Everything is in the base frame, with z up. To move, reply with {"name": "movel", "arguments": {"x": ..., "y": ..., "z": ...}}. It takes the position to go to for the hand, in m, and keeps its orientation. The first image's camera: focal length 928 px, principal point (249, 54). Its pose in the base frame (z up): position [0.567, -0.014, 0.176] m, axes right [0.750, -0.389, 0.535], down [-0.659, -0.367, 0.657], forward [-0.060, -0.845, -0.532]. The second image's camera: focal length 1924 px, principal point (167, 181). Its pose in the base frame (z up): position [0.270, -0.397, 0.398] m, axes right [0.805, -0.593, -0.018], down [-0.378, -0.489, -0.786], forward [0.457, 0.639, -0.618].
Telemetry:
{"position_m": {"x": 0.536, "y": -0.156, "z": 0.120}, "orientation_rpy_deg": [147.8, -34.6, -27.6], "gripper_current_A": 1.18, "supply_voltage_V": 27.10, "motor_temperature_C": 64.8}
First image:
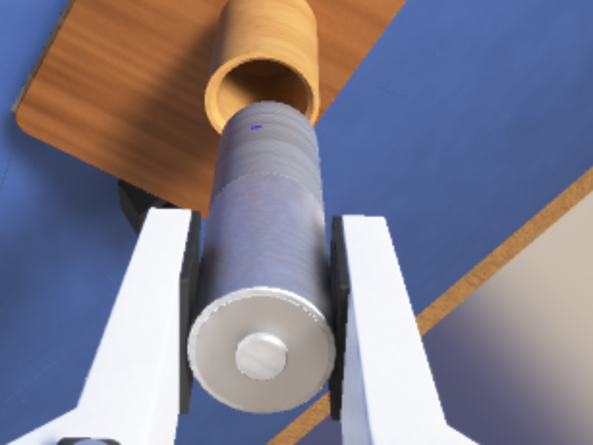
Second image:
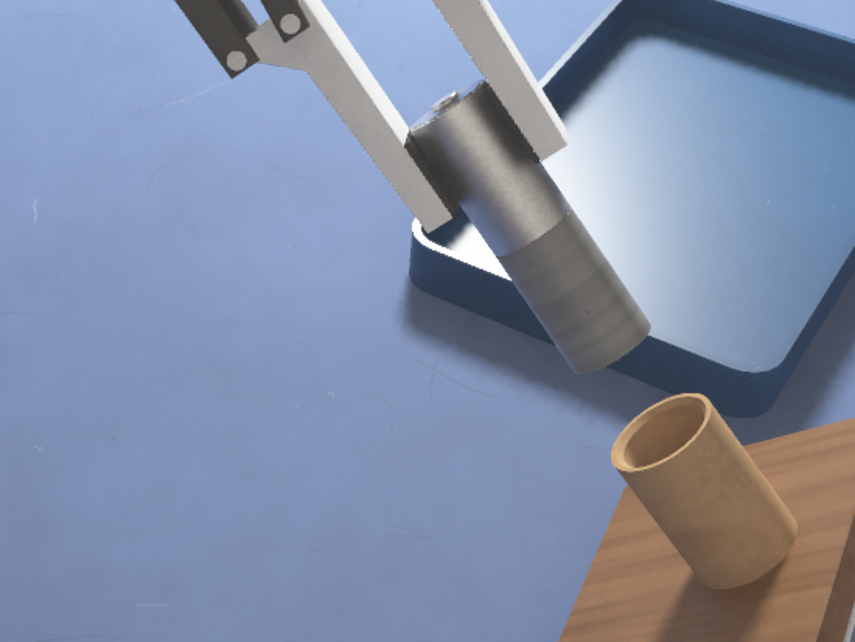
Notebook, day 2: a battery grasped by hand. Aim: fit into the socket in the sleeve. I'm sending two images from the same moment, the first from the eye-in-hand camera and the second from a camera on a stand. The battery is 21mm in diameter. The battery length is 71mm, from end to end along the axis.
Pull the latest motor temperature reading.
64.8 C
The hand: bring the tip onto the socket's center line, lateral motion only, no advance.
{"name": "movel", "arguments": {"x": 0.533, "y": -0.157, "z": 0.120}}
